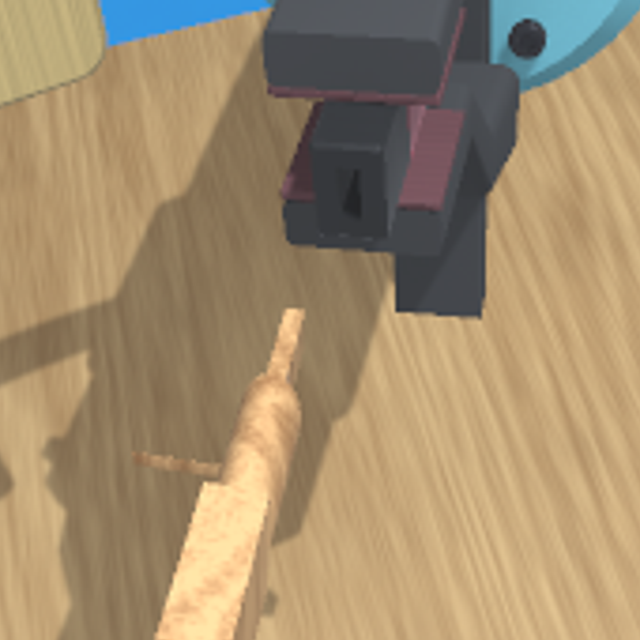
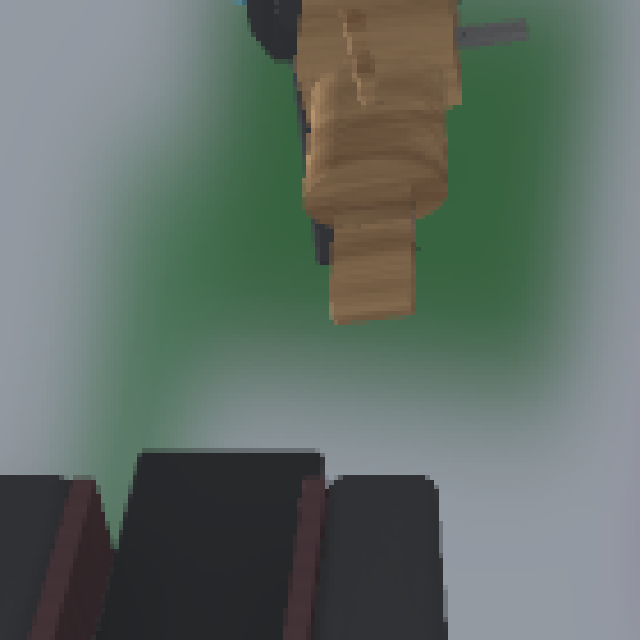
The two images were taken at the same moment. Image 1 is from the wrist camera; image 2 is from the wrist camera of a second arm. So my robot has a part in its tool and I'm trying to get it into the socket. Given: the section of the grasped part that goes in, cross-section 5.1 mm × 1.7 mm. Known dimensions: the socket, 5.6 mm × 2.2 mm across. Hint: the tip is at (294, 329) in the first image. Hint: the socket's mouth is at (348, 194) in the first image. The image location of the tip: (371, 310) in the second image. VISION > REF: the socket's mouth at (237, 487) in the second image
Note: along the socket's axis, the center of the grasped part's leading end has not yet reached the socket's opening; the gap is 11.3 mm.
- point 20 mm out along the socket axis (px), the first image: (302, 336)
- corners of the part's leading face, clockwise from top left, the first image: (286, 306), (304, 309), (302, 352), (284, 349)
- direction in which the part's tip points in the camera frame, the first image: [0.13, -0.75, 0.65]
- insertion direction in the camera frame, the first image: [0.18, -0.77, 0.61]
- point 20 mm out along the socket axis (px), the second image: (275, 260)
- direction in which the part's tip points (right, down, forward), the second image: [0.04, 0.62, -0.79]
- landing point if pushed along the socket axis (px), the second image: (358, 447)
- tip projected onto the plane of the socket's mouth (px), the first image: (319, 253)
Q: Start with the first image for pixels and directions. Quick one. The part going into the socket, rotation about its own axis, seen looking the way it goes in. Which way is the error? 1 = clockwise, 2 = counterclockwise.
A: 1
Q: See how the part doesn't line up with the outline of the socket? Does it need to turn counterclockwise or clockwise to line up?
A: counterclockwise
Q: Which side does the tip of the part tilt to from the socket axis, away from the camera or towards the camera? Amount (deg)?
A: 3.4 degrees away
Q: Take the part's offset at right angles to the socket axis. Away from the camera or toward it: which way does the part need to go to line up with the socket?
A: toward
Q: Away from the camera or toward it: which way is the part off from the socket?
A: away
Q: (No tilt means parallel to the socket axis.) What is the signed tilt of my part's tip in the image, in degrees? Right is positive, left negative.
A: -2.0°
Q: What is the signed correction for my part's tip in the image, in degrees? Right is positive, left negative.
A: 2.0°
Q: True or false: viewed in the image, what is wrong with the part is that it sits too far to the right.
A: False
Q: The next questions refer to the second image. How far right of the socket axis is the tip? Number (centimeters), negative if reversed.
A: +0.65
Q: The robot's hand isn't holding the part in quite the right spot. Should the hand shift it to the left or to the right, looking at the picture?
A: It should shift it to the left.
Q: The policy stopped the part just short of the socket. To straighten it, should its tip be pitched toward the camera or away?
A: Its tip should be pitched away from the camera.
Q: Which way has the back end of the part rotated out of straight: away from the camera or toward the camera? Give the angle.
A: Away from the camera, 3.5°
